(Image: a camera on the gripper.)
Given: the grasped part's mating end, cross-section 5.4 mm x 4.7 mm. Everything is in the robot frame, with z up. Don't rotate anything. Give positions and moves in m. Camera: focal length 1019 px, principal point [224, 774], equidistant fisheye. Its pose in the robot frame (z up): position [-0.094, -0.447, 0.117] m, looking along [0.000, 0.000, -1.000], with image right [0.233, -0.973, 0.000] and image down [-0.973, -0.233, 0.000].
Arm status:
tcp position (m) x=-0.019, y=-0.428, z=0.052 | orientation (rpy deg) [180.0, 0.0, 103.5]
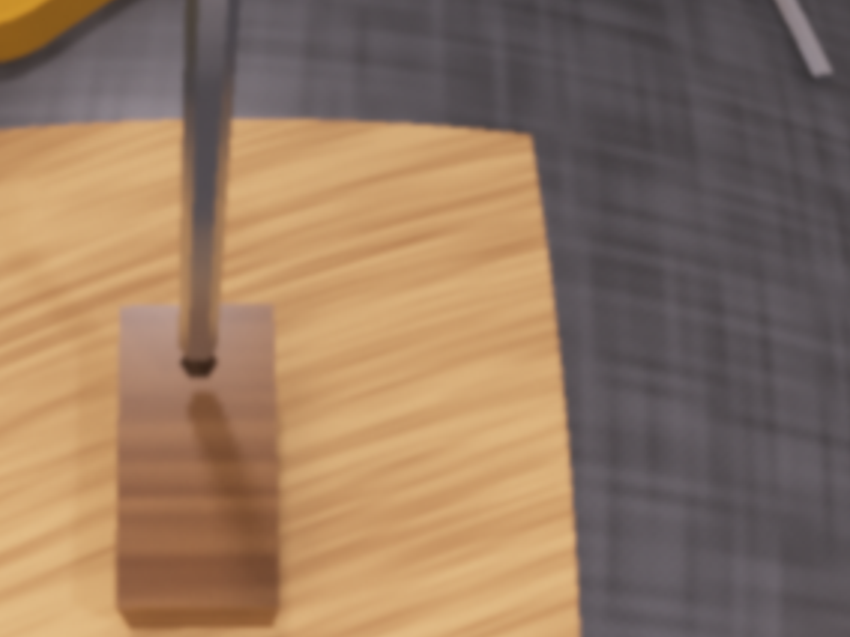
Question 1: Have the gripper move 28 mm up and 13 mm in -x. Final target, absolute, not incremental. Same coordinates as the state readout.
x=-0.032, y=-0.428, z=0.080
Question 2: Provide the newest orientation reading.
[180.0, 0.0, 103.5]
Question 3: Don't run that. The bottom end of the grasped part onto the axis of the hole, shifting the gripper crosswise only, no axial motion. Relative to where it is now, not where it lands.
x=0.001, y=0.000, z=0.000
